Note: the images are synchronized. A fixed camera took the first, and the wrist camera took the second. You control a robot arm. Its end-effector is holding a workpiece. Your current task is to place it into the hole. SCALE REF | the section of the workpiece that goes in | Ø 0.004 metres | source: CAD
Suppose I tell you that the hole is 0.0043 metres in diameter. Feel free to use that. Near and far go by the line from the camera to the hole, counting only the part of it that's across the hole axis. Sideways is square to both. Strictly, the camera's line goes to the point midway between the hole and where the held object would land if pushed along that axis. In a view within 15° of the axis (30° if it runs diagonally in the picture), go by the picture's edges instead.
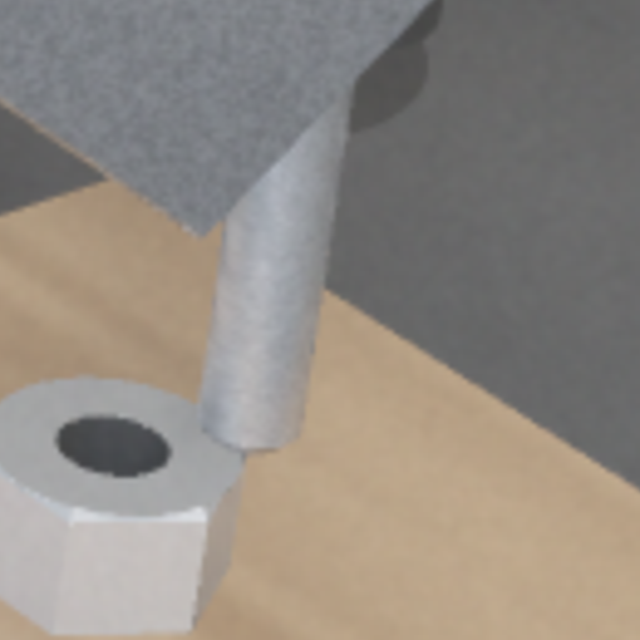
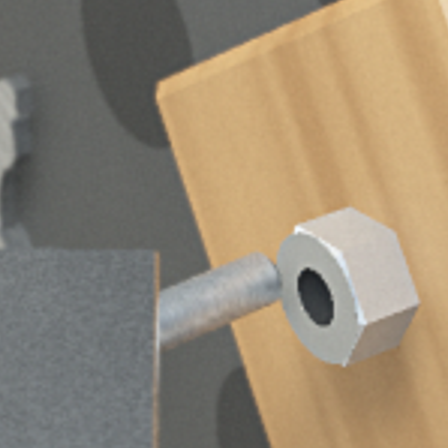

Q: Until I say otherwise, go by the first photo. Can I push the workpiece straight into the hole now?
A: Not yet. Tilt the workpiece's tail end 3 deg towards the camera, pivoting on its leading end. Shift the workpiece 5 mm left and 2 mm towards the camera. Then guide it straight in.
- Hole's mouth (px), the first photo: [113, 446]
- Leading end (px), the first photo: [247, 436]
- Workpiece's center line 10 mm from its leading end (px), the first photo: [282, 196]
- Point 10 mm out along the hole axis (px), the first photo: [148, 213]
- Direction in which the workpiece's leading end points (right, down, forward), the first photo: [-0.13, 0.86, 0.49]
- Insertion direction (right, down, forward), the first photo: [-0.14, 0.83, 0.54]
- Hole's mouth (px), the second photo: [316, 297]
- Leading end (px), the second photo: [270, 274]
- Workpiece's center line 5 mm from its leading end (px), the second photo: [215, 298]
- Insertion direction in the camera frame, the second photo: [0.85, -0.18, 0.50]
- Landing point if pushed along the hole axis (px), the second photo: [273, 273]
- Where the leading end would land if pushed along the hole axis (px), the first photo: [246, 441]
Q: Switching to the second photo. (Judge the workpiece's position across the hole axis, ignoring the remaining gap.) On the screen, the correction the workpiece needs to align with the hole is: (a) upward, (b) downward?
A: (b) downward
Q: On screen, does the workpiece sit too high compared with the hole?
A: Yes
